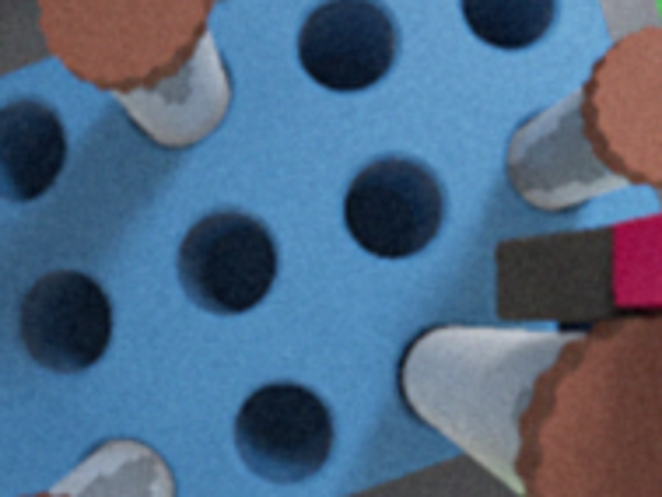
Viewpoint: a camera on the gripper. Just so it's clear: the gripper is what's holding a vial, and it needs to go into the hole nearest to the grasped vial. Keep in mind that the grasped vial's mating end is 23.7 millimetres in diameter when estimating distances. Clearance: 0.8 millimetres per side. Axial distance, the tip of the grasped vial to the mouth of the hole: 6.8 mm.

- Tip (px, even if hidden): (452, 377)
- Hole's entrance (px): (447, 376)
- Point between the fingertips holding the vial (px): (585, 433)
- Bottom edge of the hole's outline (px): (448, 426)
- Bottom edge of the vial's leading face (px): (454, 421)
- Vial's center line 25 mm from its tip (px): (472, 384)
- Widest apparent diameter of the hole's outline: 101 px
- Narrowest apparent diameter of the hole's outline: 99 px
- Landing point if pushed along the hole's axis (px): (448, 374)
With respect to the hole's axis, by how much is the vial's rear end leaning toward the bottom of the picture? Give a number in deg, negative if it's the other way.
-2
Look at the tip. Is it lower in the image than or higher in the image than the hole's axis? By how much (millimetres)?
0 mm
